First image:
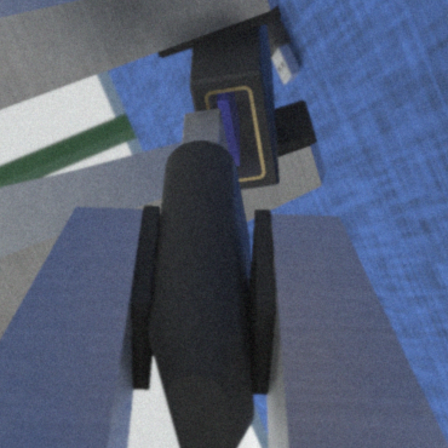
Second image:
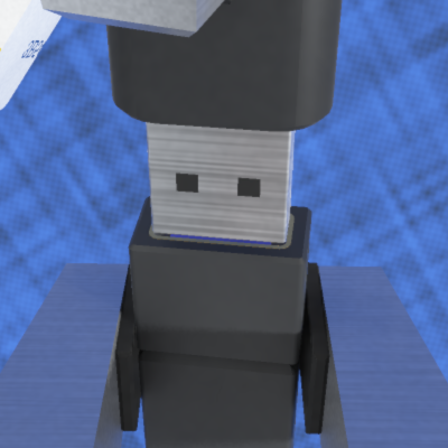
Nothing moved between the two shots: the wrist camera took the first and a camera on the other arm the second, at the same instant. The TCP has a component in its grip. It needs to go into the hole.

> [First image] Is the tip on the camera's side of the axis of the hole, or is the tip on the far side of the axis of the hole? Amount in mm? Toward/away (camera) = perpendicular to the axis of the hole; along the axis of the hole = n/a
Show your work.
The first image: tip at [210, 152], hole at [235, 136]
The second image: tip at [221, 224], hole at [222, 225]
Let g be the gap along the axis, d the offset away from the first image's camera, and s the offset to the right in the first image
s ≈ -3.1 mm
In the first image it looks 2.0 mm out along the axis: 0.49 g + 0.87 d + 0.02 s = 2.0
In the second image it looks 0.0 mm out along the axis: 0.81 g - 0.18 d + 0.55 s = 0.0
Solving: g = 2.3 mm, d = 1.1 mm
Final answer: far side, 1.1 mm

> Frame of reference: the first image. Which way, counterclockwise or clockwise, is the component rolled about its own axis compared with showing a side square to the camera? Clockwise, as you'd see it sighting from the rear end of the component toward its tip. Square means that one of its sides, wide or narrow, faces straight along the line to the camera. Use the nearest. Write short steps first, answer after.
Across its tip, its midline runs from [193, 155] to [228, 149]
Square to the camera, that would run from [192, 151] to [228, 153]
So it's rolled about 12° counterclockwise
Final answer: counterclockwise

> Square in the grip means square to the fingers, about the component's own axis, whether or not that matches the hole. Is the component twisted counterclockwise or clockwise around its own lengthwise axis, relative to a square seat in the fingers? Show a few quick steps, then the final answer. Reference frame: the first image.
Across its tip, its midline runs from [193, 155] to [228, 149]
Square in the fingers, that would run from [192, 151] to [228, 153]
So it's rolled about 12° counterclockwise
Final answer: counterclockwise
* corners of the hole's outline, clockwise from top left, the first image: [207, 94], [248, 88], [262, 175], [224, 180]
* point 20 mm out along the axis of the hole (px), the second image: [222, 21]
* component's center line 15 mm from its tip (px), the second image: [221, 70]
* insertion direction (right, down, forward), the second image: [0.01, 0.74, 0.67]
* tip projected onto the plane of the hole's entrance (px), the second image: [221, 246]
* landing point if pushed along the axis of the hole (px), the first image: [211, 142]
